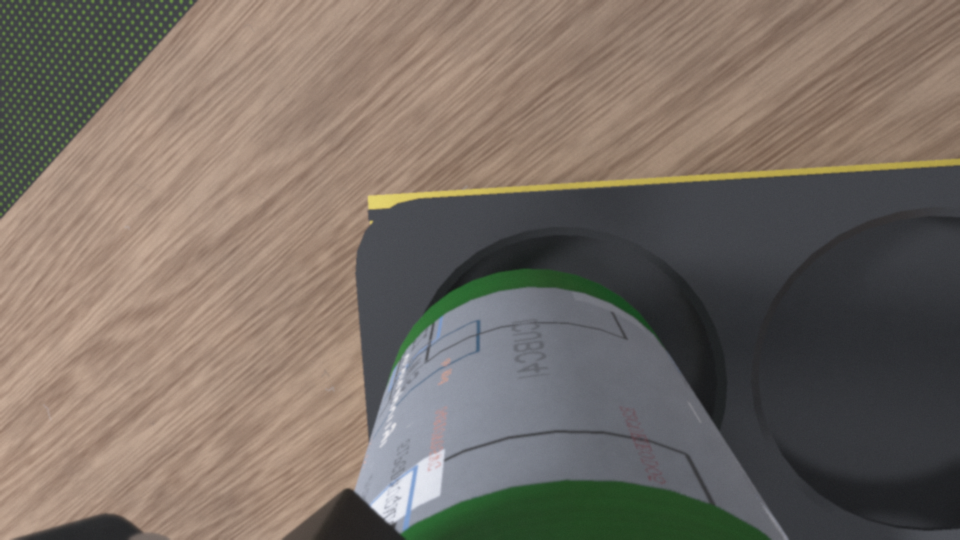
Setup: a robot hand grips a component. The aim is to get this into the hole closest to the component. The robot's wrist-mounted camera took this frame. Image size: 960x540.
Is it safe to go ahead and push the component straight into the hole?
Not yet. Tilt the component's tail end 11° left and 8° closer to the camera, pivoting on its leading end. Shift the component 6 mm right. Then push it straight in.
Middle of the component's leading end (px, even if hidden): (529, 401)
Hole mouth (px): (562, 384)
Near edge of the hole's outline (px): (600, 239)
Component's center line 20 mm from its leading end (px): (536, 448)
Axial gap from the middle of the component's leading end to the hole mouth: 12 mm
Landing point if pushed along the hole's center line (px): (534, 386)
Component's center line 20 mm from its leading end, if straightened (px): (519, 431)
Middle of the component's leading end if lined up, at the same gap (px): (560, 398)
